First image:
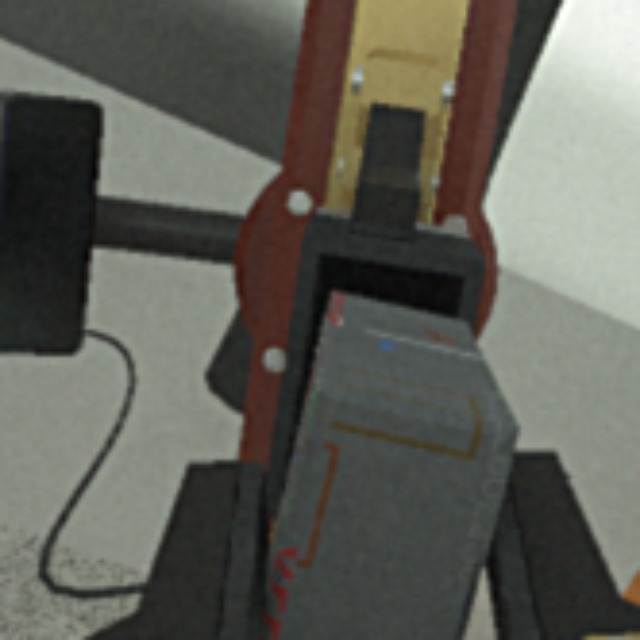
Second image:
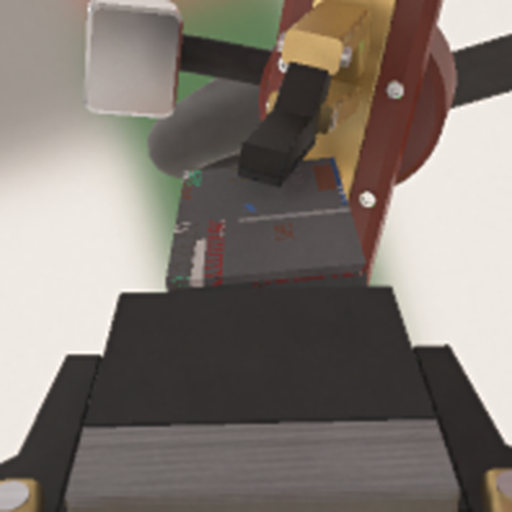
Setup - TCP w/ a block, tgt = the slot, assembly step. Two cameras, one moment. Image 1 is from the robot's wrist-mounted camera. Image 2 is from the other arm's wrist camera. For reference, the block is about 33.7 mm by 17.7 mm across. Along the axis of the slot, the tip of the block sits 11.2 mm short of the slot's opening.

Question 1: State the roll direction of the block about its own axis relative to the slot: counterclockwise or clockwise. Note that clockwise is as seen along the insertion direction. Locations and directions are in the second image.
clockwise

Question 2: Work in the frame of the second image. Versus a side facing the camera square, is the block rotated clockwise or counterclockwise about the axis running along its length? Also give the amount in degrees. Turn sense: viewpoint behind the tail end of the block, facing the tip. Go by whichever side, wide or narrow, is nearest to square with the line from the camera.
2° clockwise

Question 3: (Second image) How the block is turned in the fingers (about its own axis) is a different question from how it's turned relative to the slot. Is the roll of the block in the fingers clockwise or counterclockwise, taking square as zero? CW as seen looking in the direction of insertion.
clockwise
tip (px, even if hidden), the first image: x=368, y=428
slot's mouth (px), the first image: x=371, y=391
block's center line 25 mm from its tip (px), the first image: x=370, y=488
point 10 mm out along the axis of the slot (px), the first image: x=370, y=408
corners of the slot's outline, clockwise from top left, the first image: x=319, y=252, x=465, y=276, x=421, y=526, x=279, y=502
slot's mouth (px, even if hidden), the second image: x=256, y=358
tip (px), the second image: x=269, y=321
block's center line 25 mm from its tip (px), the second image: x=266, y=255
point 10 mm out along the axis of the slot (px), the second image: x=255, y=324
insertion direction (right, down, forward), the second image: [-0.01, 0.44, -0.90]
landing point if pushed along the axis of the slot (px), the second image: x=272, y=358
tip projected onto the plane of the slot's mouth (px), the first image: x=369, y=408
